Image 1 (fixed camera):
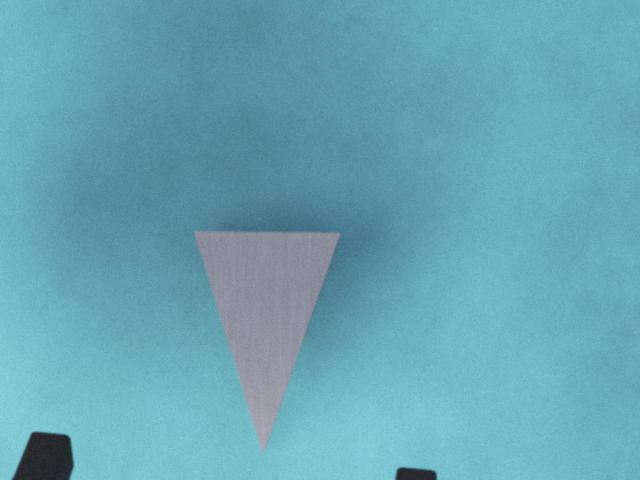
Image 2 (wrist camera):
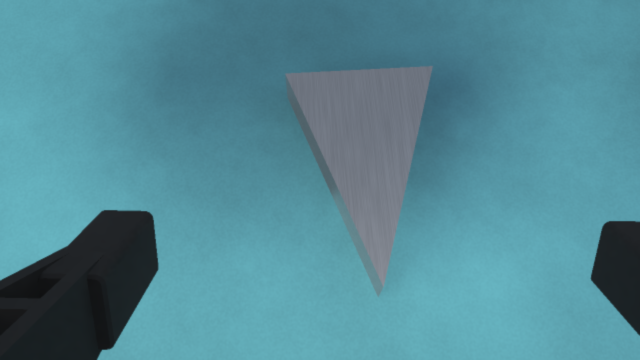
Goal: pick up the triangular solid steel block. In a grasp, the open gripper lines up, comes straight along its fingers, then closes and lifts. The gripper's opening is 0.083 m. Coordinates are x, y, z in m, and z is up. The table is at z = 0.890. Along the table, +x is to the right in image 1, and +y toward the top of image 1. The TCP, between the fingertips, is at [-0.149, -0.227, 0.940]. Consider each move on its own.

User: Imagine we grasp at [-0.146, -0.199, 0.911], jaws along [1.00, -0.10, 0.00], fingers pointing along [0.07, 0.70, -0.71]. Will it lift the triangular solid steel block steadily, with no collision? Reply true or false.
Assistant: false

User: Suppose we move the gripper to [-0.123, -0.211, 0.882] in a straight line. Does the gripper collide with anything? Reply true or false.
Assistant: true

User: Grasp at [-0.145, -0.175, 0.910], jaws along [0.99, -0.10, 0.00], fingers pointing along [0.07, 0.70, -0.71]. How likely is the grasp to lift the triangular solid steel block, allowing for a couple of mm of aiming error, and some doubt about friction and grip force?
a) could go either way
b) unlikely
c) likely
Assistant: b

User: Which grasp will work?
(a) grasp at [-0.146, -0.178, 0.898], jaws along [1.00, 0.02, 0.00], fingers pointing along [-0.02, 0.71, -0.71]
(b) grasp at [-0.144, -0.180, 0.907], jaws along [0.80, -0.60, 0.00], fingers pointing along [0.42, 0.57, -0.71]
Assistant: (a)

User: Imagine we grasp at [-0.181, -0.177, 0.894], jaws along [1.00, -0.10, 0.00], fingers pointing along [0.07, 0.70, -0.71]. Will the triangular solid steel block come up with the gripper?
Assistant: No

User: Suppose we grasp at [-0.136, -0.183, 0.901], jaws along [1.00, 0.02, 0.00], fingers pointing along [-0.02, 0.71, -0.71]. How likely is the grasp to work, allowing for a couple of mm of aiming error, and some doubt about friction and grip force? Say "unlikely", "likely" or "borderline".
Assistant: borderline

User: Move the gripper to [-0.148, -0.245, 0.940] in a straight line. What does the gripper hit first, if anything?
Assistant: Nothing

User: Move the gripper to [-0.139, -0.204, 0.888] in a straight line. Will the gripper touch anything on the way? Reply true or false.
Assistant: true

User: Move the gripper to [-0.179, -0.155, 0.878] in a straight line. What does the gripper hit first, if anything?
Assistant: The triangular solid steel block

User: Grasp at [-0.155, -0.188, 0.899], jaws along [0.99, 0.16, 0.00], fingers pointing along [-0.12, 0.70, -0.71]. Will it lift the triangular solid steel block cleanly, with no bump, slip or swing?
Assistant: Yes
